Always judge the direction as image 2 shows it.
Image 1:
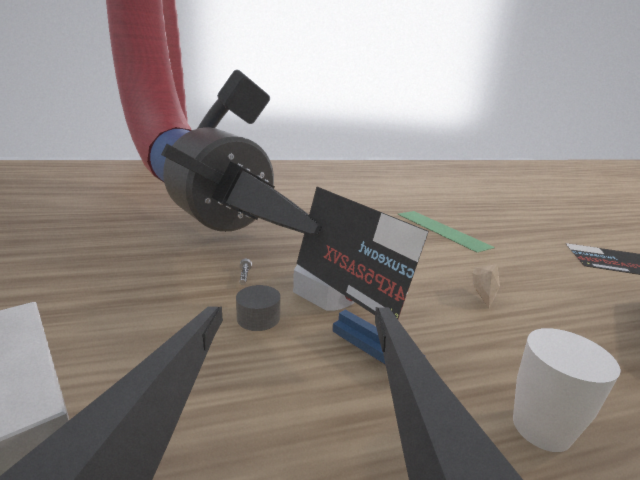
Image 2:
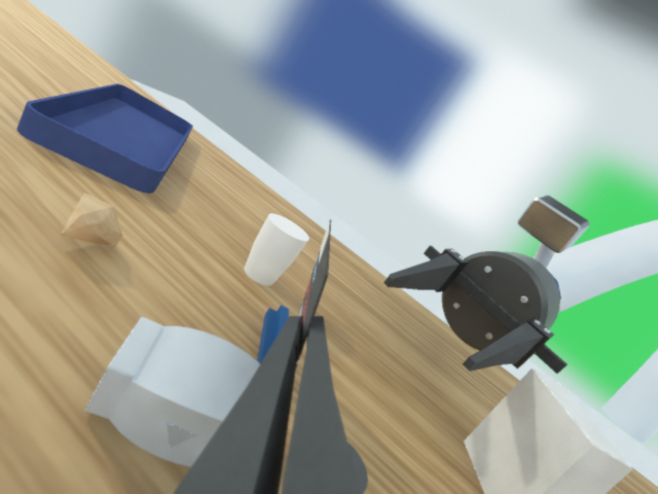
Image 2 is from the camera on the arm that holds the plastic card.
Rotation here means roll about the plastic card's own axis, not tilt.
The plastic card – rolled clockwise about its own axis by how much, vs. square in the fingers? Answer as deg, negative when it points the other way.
+18.0
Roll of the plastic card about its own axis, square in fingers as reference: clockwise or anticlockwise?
clockwise
